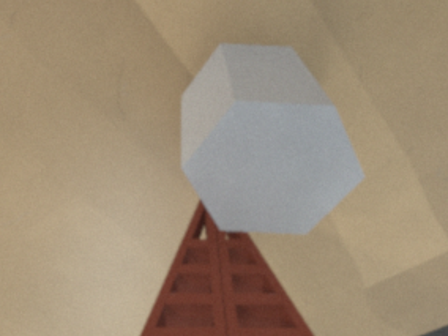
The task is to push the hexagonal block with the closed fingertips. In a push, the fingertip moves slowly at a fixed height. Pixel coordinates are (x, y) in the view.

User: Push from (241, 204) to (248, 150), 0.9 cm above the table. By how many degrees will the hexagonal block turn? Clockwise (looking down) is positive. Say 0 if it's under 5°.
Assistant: 0
